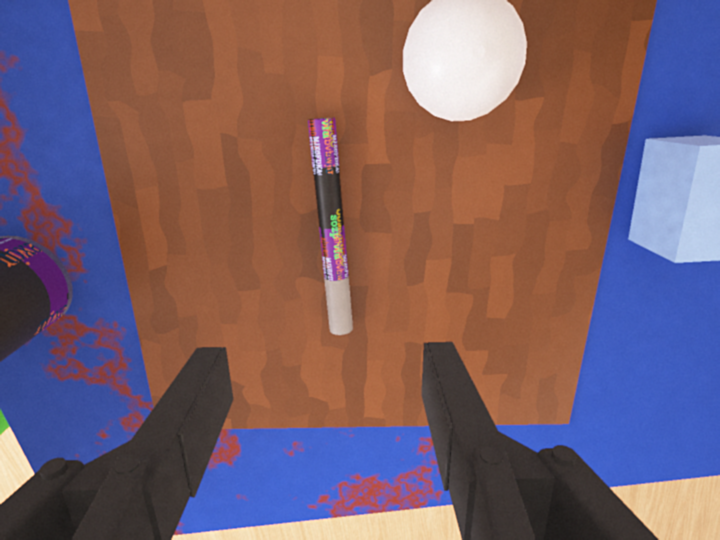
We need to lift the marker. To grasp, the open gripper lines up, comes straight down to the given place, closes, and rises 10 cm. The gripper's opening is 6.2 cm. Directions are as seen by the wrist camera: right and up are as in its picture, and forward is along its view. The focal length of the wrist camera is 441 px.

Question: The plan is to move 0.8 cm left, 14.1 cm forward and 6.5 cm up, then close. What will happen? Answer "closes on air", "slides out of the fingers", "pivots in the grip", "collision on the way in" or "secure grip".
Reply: secure grip

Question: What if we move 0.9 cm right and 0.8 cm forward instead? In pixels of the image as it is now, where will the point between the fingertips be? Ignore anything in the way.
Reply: (355, 365)

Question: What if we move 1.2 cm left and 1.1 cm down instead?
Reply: (289, 407)
